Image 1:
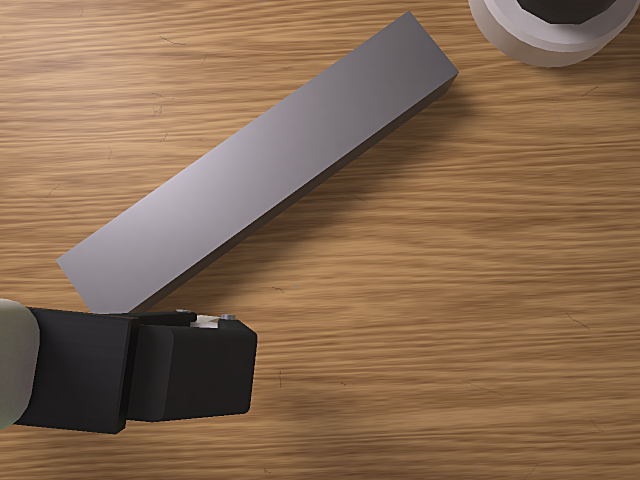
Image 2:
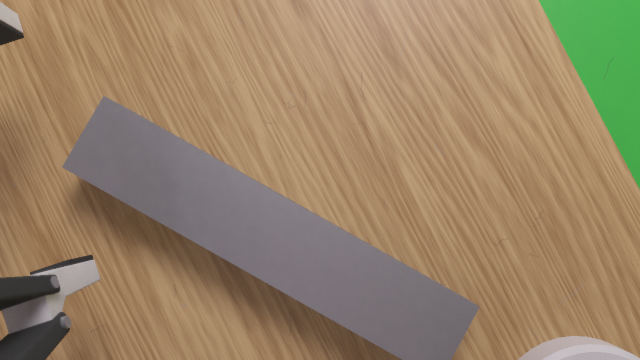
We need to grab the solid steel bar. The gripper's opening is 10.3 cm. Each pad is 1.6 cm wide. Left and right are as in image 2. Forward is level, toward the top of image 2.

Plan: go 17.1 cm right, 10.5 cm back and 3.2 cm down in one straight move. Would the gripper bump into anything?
Yes.
